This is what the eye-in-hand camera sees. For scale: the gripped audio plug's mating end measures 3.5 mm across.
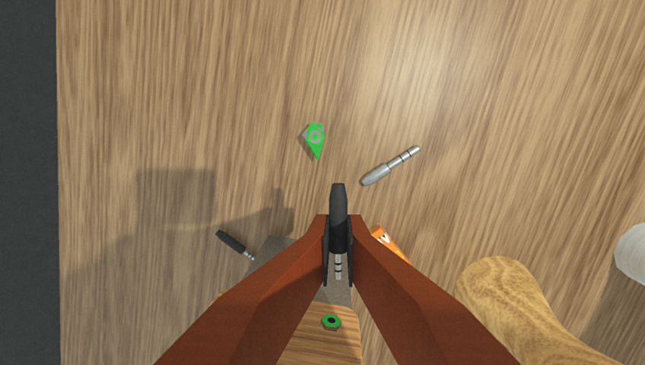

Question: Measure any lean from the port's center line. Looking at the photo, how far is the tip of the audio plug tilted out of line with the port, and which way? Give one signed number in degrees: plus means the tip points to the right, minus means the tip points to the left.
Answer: 9°
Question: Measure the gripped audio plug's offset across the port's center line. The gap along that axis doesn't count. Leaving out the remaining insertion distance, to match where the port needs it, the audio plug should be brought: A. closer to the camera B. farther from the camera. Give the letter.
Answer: A
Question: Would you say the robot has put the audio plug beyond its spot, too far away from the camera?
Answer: Yes
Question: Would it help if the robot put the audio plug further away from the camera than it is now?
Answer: No
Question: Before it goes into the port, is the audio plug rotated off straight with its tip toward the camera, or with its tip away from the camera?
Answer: It's rotated with its tip toward the camera.
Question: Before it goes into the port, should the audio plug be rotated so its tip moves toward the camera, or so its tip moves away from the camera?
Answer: It should be rotated so its tip moves away from the camera.
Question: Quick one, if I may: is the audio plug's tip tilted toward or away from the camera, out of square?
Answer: Toward
